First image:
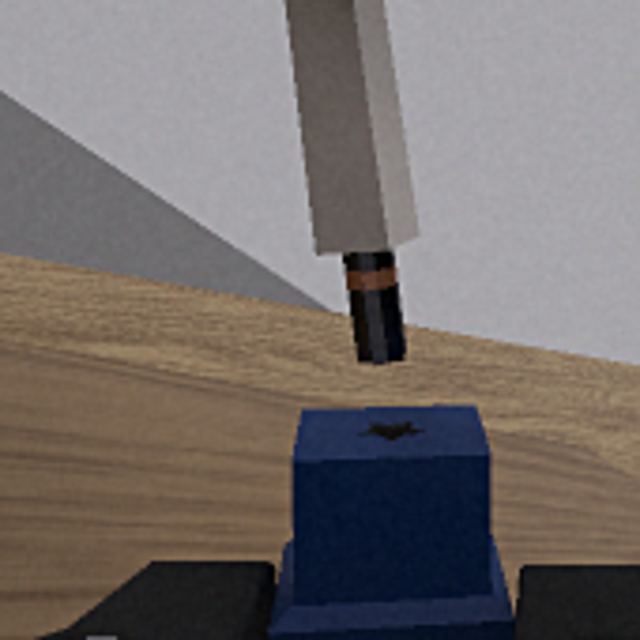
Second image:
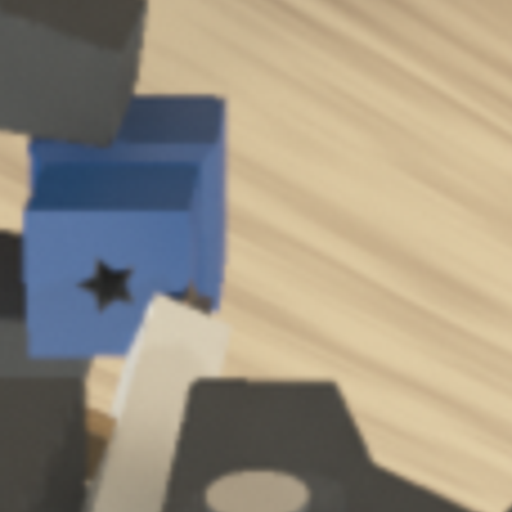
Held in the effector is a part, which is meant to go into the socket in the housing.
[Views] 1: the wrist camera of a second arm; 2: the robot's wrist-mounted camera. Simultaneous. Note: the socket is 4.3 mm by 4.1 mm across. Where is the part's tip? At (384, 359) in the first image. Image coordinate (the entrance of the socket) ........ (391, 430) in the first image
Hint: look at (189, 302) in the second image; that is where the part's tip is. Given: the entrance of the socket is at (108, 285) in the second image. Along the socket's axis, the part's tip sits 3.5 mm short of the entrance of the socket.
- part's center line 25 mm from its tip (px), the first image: (337, 16)
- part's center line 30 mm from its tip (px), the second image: (141, 481)
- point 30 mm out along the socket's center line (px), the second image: (43, 508)
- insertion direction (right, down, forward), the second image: [-0.02, -0.28, 0.96]
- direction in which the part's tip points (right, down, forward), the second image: [-0.01, -0.16, 0.99]
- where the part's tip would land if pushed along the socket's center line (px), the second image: (193, 282)
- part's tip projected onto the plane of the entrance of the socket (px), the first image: (385, 406)

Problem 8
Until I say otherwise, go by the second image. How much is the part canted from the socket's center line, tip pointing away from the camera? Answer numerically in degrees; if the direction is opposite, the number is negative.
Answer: +6.9

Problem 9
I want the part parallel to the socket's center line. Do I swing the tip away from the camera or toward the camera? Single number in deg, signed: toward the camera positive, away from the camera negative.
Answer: +6.9

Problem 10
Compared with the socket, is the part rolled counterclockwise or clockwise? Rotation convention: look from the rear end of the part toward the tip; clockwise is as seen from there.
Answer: clockwise

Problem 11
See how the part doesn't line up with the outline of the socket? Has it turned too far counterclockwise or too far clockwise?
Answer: clockwise

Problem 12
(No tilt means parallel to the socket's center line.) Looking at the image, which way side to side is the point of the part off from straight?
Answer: Right

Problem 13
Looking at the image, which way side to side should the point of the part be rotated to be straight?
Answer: Left

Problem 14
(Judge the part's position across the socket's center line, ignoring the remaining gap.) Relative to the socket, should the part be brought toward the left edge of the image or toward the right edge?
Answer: It should be brought toward the left edge.

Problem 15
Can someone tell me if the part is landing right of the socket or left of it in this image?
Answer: It's landing right of it.

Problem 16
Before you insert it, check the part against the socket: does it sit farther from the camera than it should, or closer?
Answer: Closer

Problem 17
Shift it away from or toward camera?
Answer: Away

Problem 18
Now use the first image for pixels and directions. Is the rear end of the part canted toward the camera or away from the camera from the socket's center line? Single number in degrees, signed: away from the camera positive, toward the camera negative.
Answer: -0.6
